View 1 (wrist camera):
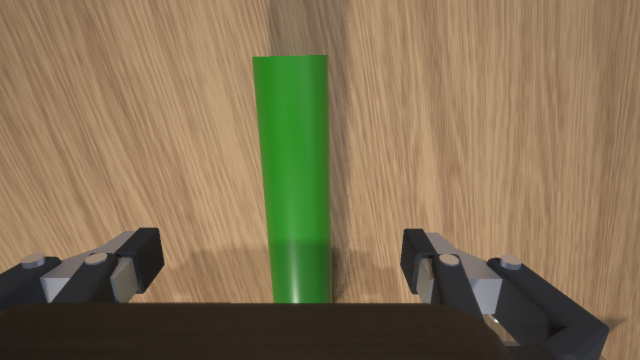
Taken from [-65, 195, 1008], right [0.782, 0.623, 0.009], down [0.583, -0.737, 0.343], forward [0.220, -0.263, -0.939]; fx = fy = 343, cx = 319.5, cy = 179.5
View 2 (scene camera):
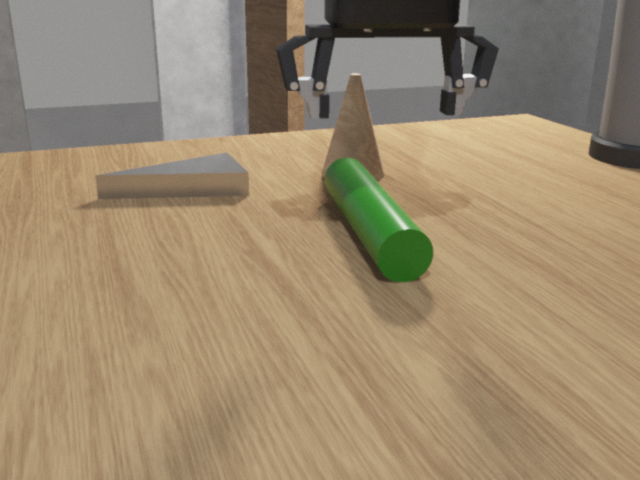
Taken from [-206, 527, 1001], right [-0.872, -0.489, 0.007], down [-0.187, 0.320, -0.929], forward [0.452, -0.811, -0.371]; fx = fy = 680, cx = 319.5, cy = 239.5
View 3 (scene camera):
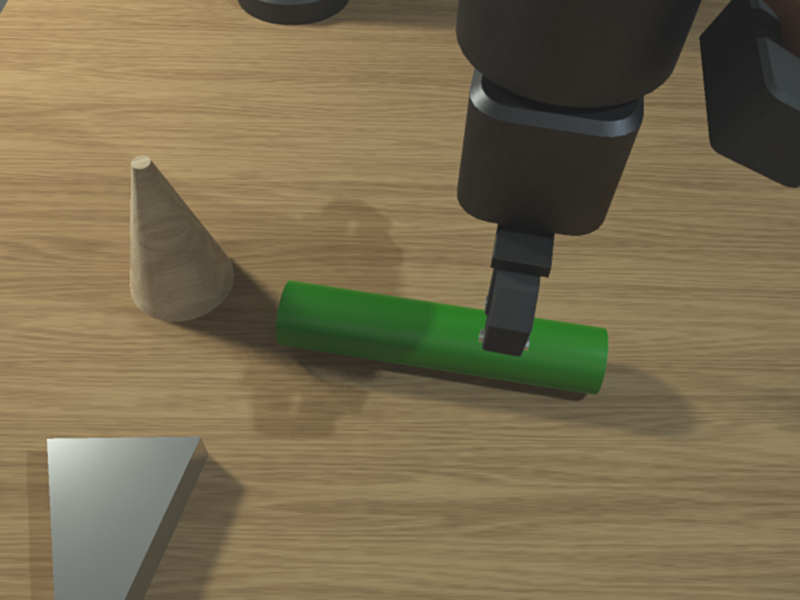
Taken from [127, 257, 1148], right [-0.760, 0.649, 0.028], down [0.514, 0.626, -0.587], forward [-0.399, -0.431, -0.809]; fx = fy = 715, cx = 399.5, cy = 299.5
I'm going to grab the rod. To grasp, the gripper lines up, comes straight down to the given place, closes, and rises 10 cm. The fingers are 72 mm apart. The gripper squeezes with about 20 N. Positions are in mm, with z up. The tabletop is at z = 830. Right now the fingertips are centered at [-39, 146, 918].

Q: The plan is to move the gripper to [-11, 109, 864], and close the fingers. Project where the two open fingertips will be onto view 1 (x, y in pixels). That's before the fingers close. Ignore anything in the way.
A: [221, 269] and [366, 269]

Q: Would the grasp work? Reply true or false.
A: false
